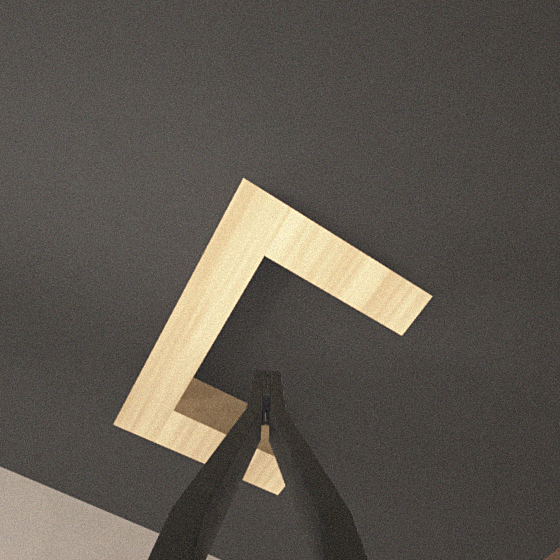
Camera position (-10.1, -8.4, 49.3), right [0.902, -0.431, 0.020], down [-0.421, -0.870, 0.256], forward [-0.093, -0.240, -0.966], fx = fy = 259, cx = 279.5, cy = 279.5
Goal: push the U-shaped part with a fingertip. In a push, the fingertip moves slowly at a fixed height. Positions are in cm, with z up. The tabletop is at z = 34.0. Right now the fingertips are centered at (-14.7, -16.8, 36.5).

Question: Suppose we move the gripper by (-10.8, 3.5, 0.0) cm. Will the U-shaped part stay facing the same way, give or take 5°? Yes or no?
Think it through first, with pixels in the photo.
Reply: The push goes from (267, 385) to (72, 410).
In the photo, it goes mostly left.
The center of mass is at (245, 338). Projected to the push's height, it's at (243, 347).
The push's line passes below the center of mass.
Pushing left, below the center of mass, turns it clockwise.
Answer: No

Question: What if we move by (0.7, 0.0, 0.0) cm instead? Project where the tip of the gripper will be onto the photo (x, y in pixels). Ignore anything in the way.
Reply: (278, 380)

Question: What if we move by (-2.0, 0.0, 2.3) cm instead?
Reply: (229, 431)

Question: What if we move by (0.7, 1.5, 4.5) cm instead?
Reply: (264, 423)

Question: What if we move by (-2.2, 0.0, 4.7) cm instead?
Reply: (215, 480)

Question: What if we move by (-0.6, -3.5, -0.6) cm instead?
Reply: (282, 425)

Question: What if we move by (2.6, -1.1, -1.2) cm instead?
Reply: (313, 370)

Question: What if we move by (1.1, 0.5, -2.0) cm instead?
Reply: (279, 351)
